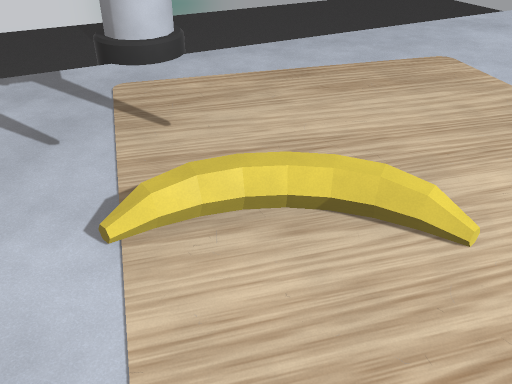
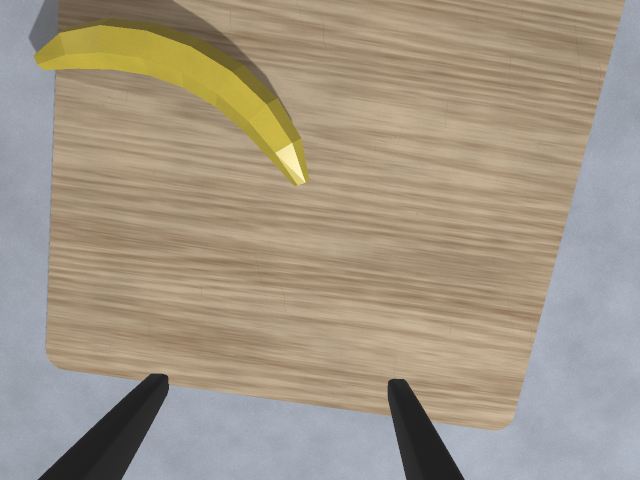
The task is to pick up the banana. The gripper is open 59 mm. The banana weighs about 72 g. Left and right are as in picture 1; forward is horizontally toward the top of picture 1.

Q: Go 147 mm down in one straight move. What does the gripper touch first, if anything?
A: Nothing
